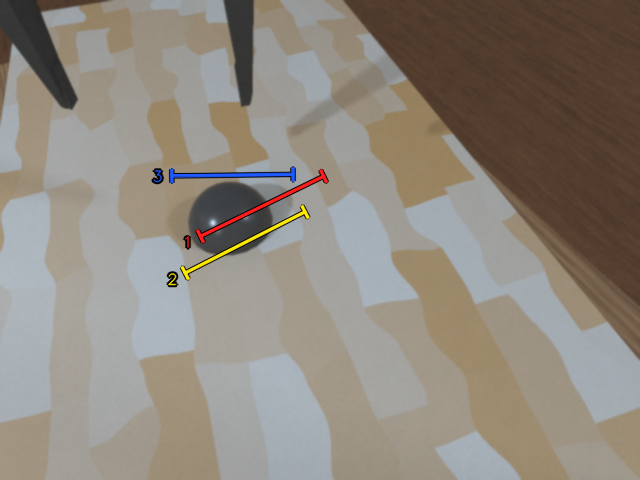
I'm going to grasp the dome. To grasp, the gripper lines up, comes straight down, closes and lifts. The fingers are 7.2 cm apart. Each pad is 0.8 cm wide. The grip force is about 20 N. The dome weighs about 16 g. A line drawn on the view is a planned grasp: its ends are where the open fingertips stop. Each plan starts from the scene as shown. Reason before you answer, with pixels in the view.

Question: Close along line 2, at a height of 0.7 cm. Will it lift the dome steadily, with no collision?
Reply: Open fingertips: (185, 272) and (305, 211)
Way in: clear.
The fingers overlap it by 0.7 cm from their tips.
They meet a corner or a slope.
That's too steep for friction to hold.
Answer: No

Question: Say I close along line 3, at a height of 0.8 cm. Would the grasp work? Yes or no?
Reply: Open fingertips: (171, 175) and (293, 174)
Way in: clear.
Between the pads: nothing. They close 0.5 cm to the side of it.
Answer: No
